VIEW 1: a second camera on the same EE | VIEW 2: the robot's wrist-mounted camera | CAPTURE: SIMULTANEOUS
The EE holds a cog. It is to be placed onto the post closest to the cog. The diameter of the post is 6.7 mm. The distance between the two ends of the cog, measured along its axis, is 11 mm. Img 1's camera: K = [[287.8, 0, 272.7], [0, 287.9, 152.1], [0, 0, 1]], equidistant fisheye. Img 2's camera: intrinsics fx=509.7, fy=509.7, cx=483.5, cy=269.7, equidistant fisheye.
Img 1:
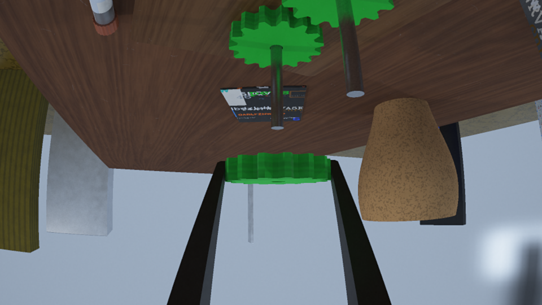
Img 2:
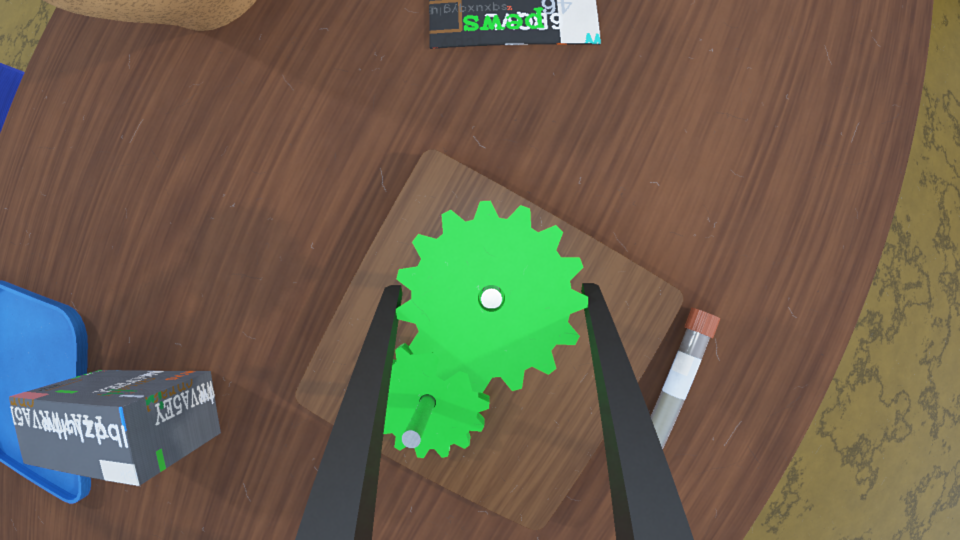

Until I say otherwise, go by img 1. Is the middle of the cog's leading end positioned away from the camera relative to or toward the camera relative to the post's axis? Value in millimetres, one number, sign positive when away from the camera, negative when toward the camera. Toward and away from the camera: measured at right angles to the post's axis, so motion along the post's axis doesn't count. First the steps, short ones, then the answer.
Leading end at [277, 160], post at [277, 128]
Gap along the axis ≈ 17.0 mm
Pushed straight on, it lands at [277, 129]
Its miss has a component of 1.1 px away from the camera
Scale that way ≈ 0.47 px/mm
Offset = 1.1 / 0.47 = 2.3 mm
=> 2.3
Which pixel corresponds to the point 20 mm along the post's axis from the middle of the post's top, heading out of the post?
[277, 166]
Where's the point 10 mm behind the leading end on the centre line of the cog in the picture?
[278, 179]
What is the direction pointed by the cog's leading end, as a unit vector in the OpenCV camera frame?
[-0.01, -0.99, 0.16]
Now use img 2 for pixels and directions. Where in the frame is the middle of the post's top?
[491, 299]
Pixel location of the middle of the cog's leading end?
[491, 295]
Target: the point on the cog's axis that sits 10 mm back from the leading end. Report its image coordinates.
[491, 298]
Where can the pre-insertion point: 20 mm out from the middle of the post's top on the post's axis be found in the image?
[491, 304]
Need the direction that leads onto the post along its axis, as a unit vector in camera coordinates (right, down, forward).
[0.02, -0.02, 1.00]
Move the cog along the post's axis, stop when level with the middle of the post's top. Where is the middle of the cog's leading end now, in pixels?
[491, 291]
